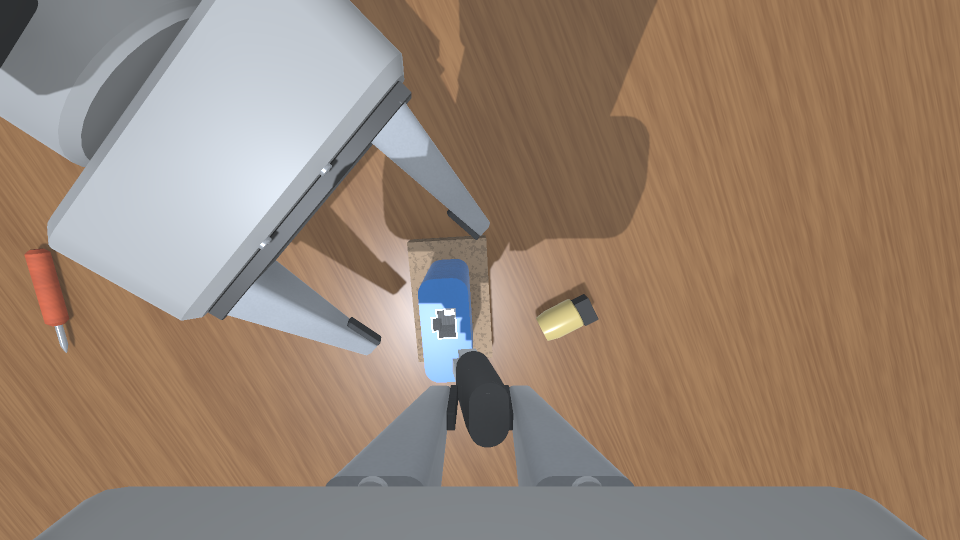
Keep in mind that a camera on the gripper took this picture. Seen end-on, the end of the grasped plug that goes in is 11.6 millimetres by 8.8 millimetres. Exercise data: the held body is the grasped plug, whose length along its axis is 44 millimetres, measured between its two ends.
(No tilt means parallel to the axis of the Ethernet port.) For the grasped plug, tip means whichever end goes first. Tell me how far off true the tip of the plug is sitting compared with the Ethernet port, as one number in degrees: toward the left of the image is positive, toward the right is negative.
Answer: 7.3°

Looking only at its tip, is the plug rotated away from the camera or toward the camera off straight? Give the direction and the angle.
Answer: Away from the camera, 9.5°

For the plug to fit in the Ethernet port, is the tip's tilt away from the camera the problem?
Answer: Yes

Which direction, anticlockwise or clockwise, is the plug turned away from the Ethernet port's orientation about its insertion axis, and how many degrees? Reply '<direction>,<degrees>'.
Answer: clockwise,3.3

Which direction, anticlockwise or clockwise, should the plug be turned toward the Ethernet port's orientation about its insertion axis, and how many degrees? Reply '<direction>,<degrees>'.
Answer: anticlockwise,3.3

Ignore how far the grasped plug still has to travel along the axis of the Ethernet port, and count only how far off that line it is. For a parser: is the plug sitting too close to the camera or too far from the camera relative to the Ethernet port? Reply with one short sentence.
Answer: It is too far from the camera.

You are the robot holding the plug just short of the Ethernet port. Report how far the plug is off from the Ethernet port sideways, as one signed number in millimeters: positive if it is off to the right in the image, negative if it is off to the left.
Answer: +9.6 mm

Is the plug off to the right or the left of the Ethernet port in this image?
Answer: The right

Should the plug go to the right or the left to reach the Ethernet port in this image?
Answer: The left
